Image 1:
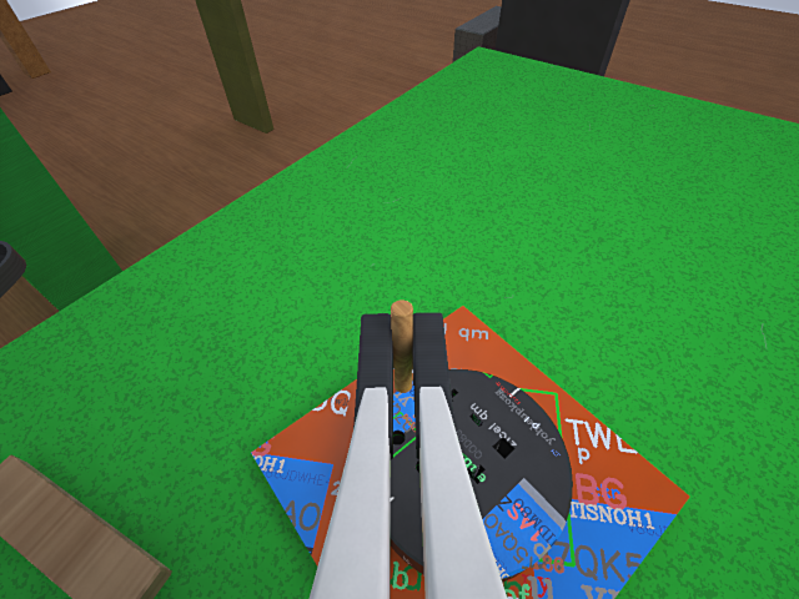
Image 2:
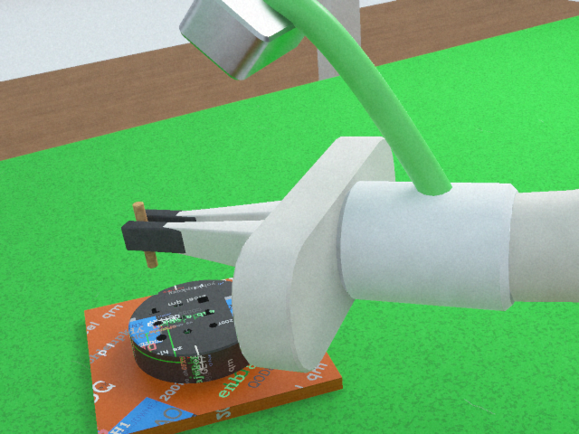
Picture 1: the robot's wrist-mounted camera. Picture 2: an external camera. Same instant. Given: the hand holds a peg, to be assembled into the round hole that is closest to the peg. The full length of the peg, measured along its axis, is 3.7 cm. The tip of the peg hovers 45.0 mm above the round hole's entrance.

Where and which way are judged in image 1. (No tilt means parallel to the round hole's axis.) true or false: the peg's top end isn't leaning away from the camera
false

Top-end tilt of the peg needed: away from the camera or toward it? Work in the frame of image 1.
The top end needs tilting 3.7° toward the camera.

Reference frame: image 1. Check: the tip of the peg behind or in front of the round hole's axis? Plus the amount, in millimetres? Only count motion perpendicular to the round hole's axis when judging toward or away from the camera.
in front, 1.3 mm

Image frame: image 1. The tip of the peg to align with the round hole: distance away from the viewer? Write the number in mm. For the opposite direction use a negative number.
1.3

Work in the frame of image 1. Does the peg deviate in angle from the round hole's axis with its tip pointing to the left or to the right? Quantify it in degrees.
0.0°

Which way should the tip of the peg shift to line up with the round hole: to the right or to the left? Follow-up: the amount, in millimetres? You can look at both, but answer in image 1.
left, 2.6 mm

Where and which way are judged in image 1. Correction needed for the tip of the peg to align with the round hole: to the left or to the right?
left

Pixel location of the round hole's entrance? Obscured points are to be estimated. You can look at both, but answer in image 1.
(397, 437)

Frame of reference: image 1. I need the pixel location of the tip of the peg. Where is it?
(403, 385)

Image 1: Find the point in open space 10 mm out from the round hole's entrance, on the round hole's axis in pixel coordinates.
(397, 427)

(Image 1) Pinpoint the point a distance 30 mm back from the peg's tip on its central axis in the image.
(402, 325)

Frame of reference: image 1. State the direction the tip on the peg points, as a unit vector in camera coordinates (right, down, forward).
[0.02, 0.69, 0.72]

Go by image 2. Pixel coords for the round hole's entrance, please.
(161, 337)

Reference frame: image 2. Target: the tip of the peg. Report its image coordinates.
(153, 266)

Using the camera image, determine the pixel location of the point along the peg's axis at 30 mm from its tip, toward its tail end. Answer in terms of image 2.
(140, 215)

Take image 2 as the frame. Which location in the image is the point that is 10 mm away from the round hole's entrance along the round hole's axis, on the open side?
(158, 322)

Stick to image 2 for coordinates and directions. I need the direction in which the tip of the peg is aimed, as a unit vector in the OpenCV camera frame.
[0.14, 0.90, 0.41]

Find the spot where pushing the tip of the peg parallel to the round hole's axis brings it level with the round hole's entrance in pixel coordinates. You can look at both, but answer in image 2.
(165, 335)

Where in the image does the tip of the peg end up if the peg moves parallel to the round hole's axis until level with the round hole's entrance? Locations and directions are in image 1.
(404, 440)
